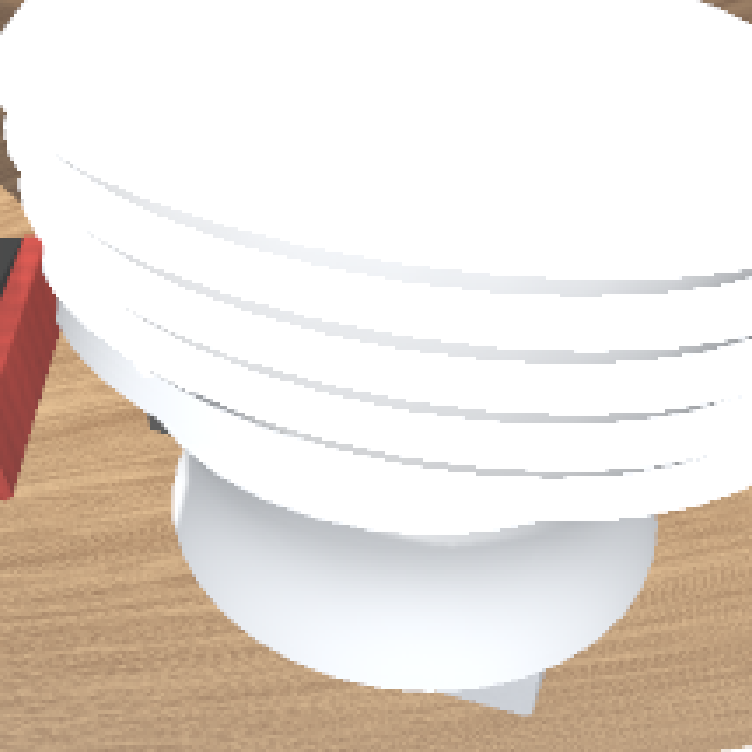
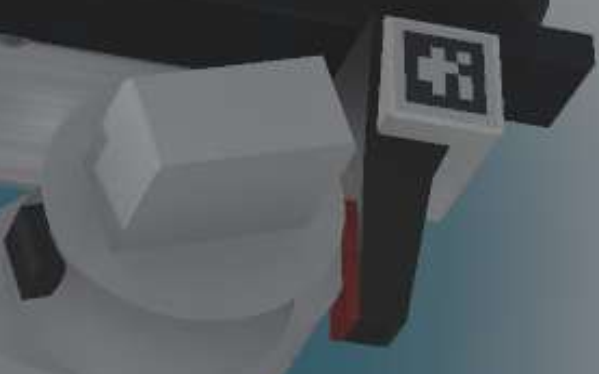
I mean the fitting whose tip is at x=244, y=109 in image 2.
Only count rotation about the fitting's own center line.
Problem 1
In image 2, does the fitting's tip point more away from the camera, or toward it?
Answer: Toward
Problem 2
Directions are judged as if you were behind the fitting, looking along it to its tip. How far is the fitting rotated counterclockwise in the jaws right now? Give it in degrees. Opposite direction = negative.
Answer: -18.2
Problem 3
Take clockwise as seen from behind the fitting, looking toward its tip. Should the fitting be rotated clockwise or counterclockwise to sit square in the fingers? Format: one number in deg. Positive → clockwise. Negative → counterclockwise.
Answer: -18.2
